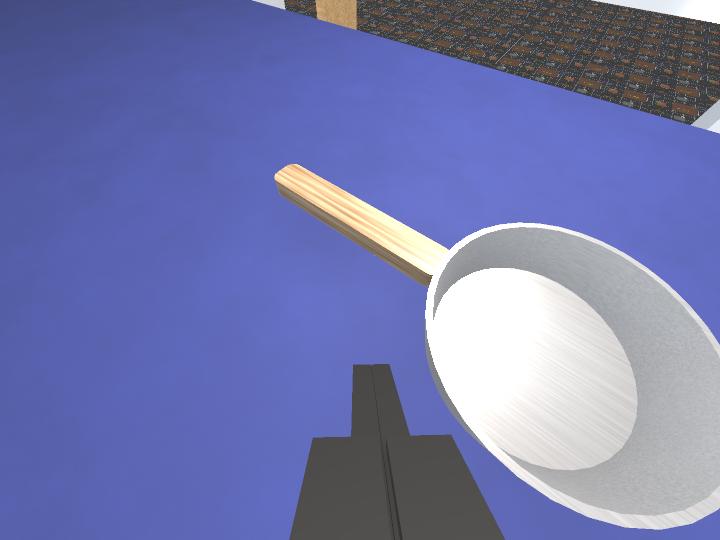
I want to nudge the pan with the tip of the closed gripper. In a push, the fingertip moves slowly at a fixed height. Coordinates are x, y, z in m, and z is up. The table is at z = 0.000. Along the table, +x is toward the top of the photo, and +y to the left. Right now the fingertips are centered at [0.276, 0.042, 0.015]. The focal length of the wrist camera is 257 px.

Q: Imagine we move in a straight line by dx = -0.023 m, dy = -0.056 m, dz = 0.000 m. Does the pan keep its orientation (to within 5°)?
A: No

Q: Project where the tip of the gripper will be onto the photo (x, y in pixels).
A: [490, 428]

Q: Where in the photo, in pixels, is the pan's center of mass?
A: [518, 333]
